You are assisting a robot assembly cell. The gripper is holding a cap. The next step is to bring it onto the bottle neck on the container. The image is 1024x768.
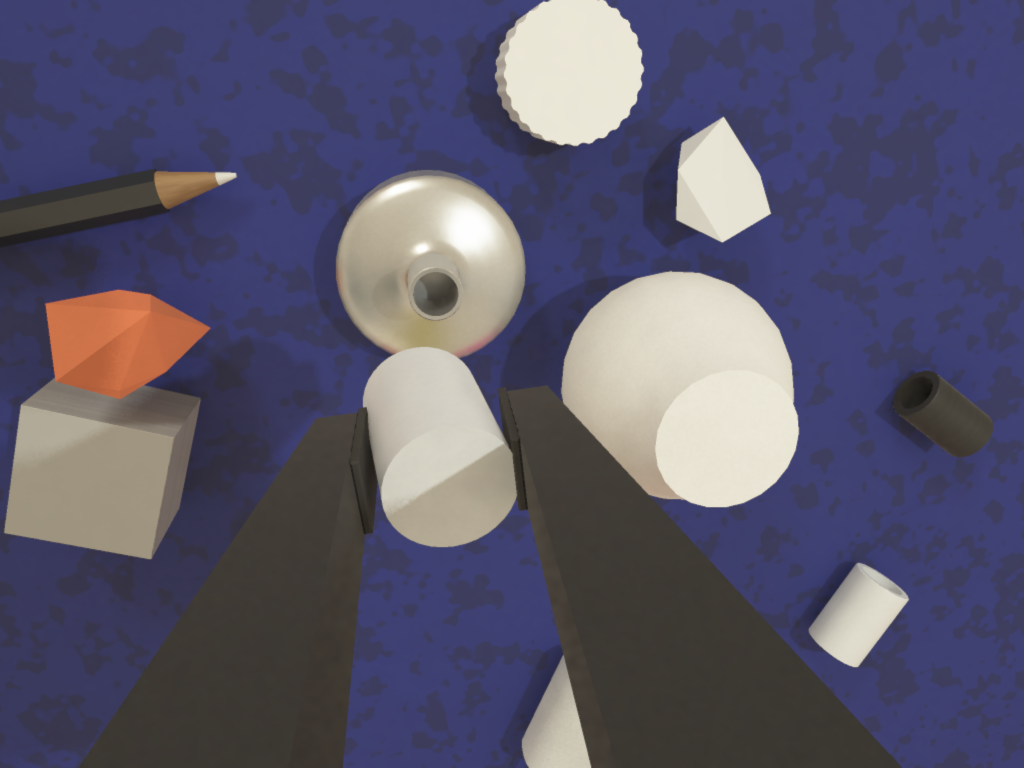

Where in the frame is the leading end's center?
(420, 399)

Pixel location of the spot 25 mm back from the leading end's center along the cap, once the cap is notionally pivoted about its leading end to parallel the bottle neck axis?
(424, 464)

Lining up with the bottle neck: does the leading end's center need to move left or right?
right

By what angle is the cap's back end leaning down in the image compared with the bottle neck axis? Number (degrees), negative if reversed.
5

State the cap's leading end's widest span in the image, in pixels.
115 px

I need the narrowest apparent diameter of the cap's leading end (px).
101 px

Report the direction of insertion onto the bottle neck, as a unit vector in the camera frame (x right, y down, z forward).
[-0.13, -0.33, 0.94]

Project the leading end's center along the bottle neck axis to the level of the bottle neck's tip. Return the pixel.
(415, 315)

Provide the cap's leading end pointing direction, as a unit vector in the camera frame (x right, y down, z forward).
[-0.25, -0.41, 0.88]

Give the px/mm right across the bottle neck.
4.6

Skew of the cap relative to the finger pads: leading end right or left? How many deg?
left, 8 degrees

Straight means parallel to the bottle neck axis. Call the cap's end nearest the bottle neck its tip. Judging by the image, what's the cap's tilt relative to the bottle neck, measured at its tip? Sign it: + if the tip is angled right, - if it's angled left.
-7°

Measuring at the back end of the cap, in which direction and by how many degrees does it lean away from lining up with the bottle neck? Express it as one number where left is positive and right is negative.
-7°

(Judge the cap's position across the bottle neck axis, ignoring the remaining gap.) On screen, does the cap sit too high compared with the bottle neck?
No

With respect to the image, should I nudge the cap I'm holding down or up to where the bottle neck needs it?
up

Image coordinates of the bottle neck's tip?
(435, 294)

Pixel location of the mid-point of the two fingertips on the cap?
(437, 429)

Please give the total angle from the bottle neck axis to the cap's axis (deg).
9 degrees
